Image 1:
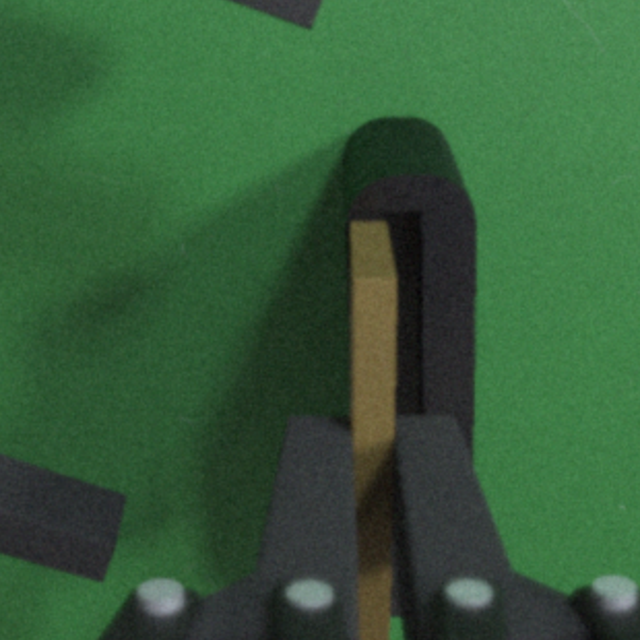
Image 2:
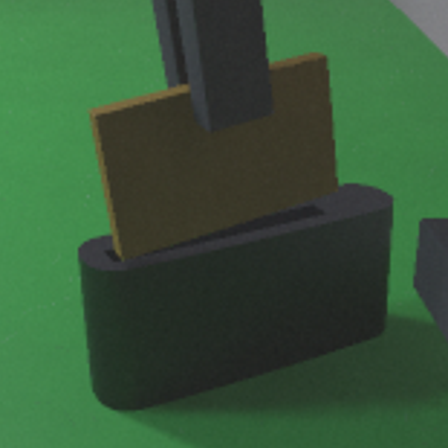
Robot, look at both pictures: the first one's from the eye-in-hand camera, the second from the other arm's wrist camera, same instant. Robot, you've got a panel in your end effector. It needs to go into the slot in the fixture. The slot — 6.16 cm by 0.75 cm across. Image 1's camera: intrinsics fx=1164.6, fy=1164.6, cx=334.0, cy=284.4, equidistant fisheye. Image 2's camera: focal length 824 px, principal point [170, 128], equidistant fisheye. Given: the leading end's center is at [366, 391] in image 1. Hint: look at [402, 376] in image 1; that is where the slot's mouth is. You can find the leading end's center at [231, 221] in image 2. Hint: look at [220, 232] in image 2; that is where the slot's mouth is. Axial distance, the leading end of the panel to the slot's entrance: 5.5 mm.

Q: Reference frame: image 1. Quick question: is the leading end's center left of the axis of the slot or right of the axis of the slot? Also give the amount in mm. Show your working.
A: Leading end at [366, 391], slot at [402, 376]
Gap along the axis ≈ 5.5 mm
Pushed straight in, it lands at [365, 377]
Its miss has a component of 36.5 px left
Scale that way ≈ 5.65 px/mm
Offset = 36.5 / 5.65 = 6.5 mm
=> left, 6.5 mm

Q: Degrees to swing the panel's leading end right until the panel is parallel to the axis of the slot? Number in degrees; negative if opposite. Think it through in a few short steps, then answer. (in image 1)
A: Leading end at [366, 391]
30 mm back along its center line: [371, 462]
If it were straight, that would be at [373, 482]
The difference has a component of 0.1 px left
At about 6.7 px/mm, that's 0.1 / 6.7 = 0.0 mm
Its rear end leans asin(0.0 / 30) = 0° that way
=> 0

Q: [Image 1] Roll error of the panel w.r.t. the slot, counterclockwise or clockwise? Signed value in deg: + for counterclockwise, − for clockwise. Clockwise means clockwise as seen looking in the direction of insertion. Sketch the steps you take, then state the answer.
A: Across its leading end, its midline runs from [349, 391] to [383, 391]
Matched to the slot, that would run from [349, 392] to [383, 391]
So it's rolled about 2° clockwise
=> -2

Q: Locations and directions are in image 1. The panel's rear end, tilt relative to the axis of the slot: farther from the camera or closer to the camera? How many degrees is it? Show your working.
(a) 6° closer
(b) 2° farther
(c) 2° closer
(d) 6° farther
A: If it were straight, the panel would be seen about 27° from end-on
It's seen about 21° from end-on
Its rear end leans 27 - 21 = 6° closer to the camera, so its leading end points farther from the camera
=> a

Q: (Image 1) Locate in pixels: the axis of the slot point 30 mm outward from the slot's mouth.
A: [414, 462]

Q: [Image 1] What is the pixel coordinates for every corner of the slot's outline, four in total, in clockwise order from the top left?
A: [377, 212], [422, 210], [423, 520], [384, 522]

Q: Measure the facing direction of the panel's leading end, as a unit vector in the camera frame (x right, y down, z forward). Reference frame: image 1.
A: [0.00, -0.27, 0.96]

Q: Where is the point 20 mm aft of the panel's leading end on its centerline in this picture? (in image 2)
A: [221, 146]

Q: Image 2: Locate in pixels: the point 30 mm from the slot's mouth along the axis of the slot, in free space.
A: [217, 120]

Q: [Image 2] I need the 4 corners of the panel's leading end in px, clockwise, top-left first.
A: [115, 251], [326, 184], [338, 191], [122, 261]

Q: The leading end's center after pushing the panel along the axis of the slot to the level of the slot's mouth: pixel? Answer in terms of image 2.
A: [231, 241]

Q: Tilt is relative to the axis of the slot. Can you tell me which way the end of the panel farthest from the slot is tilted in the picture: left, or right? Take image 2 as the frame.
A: Left
